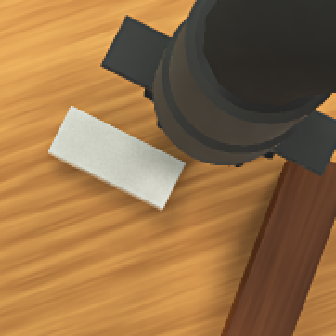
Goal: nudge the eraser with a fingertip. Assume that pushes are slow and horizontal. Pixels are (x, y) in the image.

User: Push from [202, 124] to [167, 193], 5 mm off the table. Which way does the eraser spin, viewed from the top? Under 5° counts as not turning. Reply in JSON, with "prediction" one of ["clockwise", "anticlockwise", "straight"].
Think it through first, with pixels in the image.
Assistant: In the image, it goes mostly down.
The center of mass is at [116, 158].
The push's line passes right of the center of mass.
Pushing down, right of the center of mass, turns it clockwise.
Answer: {"prediction": "clockwise"}
